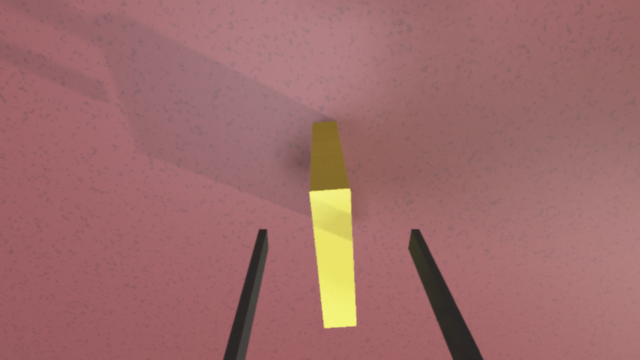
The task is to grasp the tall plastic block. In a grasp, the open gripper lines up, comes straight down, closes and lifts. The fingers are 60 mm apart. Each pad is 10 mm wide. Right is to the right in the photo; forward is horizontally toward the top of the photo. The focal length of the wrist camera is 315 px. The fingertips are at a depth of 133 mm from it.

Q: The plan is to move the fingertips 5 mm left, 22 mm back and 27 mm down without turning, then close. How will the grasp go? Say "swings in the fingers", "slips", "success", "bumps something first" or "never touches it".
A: success

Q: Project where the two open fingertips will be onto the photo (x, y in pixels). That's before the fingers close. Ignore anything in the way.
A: [268, 241] and [381, 241]

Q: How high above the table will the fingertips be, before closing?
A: 45 mm
